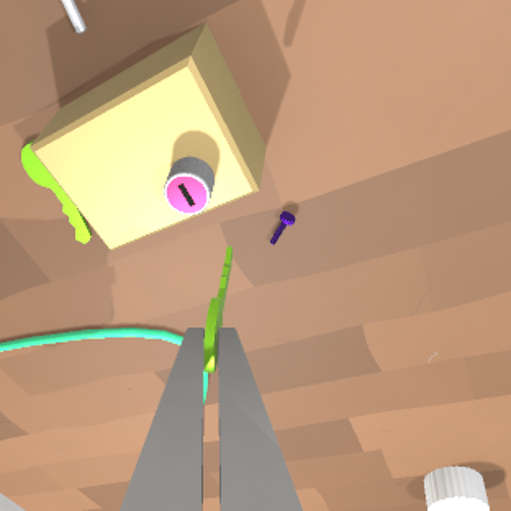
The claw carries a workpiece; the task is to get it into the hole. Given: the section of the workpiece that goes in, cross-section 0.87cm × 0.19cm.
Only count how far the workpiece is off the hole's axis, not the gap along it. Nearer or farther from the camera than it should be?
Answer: farther
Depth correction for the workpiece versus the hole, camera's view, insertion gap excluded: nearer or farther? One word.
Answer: nearer
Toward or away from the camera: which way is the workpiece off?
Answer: Away from the camera
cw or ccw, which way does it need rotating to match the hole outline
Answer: ccw
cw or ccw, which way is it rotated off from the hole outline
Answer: cw
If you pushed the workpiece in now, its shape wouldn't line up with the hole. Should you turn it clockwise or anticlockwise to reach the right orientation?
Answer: Turn it anticlockwise.
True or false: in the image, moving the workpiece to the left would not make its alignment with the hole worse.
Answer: True
